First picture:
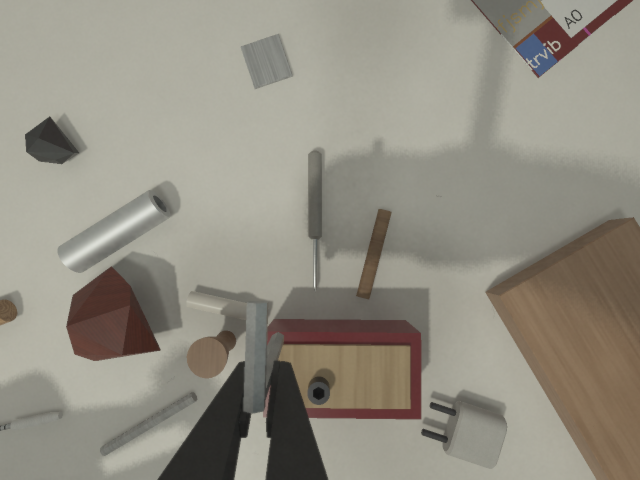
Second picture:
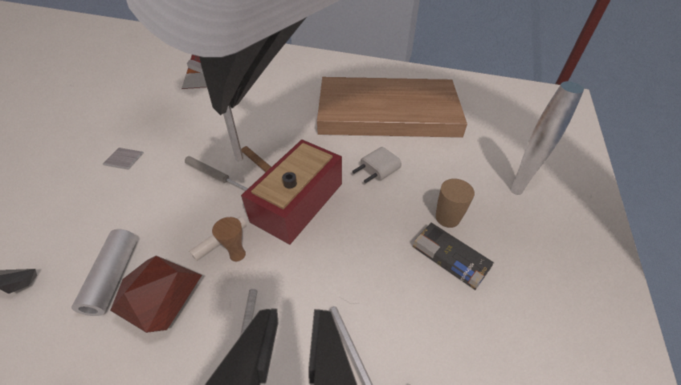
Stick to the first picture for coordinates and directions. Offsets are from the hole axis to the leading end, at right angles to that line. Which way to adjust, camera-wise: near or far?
Far.

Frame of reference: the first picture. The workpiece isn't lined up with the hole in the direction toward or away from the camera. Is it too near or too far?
Too near

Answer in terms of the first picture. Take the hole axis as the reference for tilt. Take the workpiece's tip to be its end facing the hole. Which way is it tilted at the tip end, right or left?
left

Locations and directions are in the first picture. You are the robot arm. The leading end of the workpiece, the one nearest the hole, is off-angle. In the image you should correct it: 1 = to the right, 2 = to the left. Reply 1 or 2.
1

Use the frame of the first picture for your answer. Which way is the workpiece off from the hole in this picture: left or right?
left

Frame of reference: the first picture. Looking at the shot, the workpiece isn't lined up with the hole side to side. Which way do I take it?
Right

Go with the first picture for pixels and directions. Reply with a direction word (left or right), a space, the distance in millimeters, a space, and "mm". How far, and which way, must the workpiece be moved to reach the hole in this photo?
right 28 mm
